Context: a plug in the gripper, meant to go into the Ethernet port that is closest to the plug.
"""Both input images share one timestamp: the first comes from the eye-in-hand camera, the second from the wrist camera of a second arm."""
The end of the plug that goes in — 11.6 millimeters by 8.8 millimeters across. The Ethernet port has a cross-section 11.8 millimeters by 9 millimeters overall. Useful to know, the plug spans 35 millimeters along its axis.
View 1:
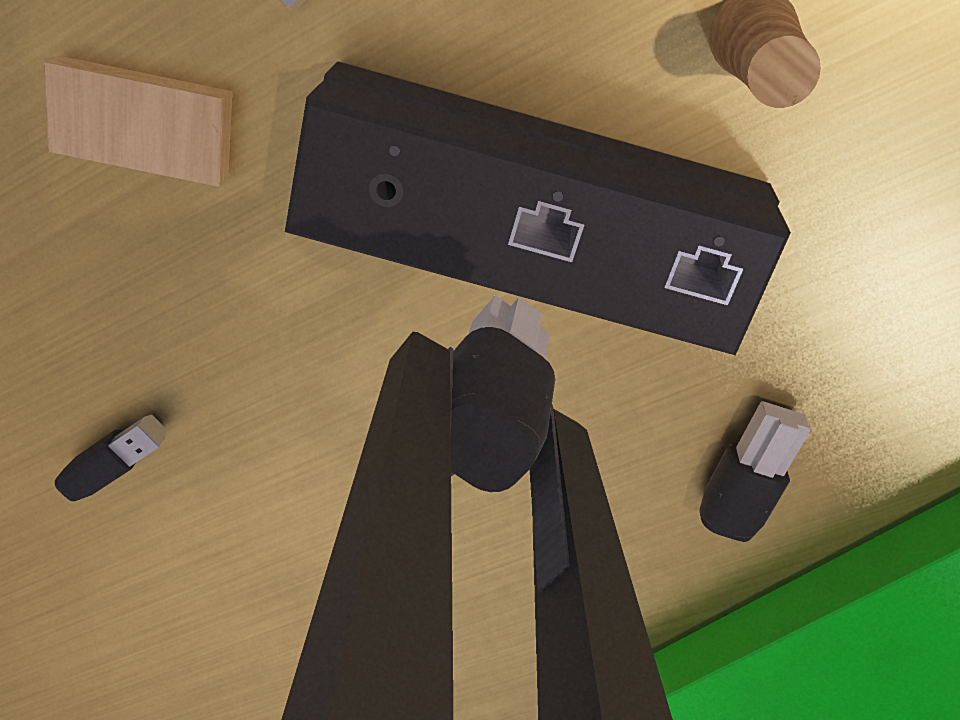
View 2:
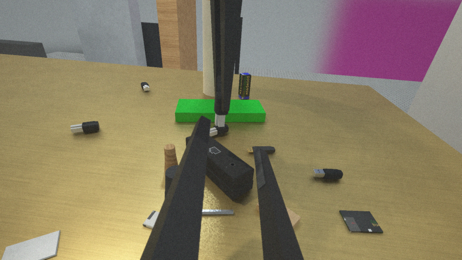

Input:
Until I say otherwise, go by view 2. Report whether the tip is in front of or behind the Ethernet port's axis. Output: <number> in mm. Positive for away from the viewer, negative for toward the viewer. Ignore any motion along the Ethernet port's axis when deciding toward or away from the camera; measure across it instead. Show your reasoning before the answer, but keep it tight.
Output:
View 2: tip at (219, 124), Ethernet port at (214, 150)
View 1: tip at (511, 327), Ethernet port at (545, 234)
Let g be the gap along the axis, d the offset away from view 2's camera, and s the offset to the right in view 2
s ≈ 5.1 mm
In view 2 it looks 28.7 mm out along the axis: 0.82 g + 0.57 d - 0.01 s = 28.7
In view 1 it looks -4.2 mm across the axis (right is positive): 0.67 d - 0.74 s = -4.2
Solving: g = 35.5 mm, d = -0.6 mm
Final answer: -0.6

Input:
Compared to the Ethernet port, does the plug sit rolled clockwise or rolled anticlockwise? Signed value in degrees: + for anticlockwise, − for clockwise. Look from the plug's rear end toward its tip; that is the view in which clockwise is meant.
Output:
-21

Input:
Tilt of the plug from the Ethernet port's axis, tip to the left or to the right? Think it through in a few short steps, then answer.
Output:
Tip at (219, 124)
20 mm back along its center line: (221, 107)
If it were straight, that would be at (220, 107)
The difference has a component of 0.9 px to the right
At about 0.94 px/mm, that's 0.9 / 0.94 = 1.0 mm
Its rear end leans asin(1.0 / 20) = 3° that way, so its tip points to the left
Final answer: left

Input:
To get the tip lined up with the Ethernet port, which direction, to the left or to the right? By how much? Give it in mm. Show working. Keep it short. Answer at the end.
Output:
Tip at (219, 124), Ethernet port at (214, 150)
Gap along the axis ≈ 35.5 mm
Pushed straight in, it lands at (219, 150)
Its miss has a component of 4.3 px to the right
Scale that way ≈ 0.84 px/mm
Offset = 4.3 / 0.84 = 5.1 mm
Final answer: left, 5.1 mm

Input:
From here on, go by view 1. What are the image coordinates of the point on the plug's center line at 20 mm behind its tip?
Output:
(496, 389)

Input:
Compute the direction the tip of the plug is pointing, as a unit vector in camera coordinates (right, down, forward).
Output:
[0.14, -0.50, 0.85]

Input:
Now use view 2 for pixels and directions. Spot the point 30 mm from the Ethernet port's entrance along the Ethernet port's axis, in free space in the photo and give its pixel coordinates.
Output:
(215, 128)

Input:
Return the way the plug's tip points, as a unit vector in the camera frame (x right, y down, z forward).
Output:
[-0.10, 0.86, 0.50]

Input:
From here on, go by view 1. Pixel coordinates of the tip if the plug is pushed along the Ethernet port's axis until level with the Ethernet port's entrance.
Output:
(523, 246)

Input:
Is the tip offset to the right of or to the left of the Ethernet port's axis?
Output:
left

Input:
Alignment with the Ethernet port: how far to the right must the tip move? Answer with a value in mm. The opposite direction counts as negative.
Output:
4.1
